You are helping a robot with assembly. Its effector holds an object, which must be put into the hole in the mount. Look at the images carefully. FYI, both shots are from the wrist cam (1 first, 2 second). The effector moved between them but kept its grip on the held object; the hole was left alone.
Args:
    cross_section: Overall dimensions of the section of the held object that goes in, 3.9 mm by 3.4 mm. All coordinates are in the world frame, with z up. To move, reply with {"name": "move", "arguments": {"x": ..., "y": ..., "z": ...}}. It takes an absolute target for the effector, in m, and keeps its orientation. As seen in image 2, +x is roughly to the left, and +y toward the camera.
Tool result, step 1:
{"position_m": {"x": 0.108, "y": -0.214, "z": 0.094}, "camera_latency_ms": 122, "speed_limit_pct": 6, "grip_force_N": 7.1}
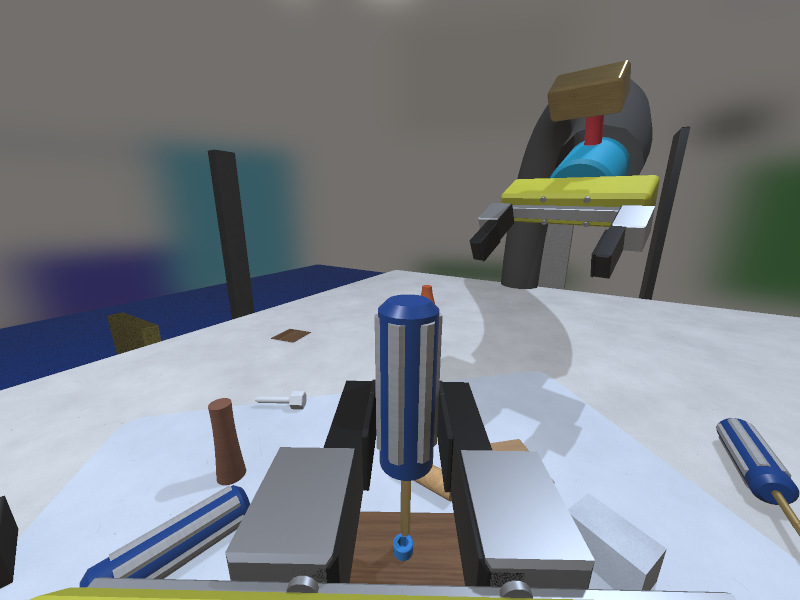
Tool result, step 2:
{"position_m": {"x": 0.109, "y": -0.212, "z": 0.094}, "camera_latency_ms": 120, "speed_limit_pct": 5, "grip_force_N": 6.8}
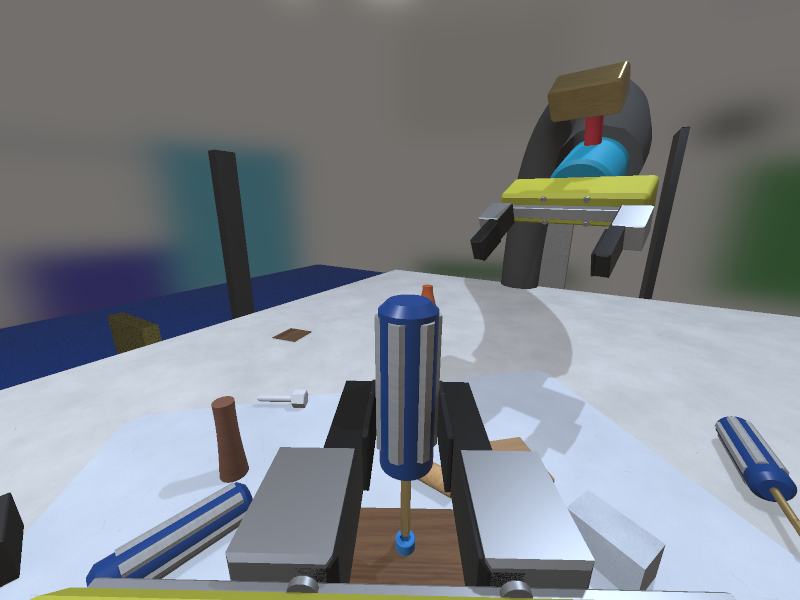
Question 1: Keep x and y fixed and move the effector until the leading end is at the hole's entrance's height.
{"name": "move", "arguments": {"x": 0.109, "y": -0.212, "z": 0.092}}

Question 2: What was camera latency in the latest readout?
120 ms
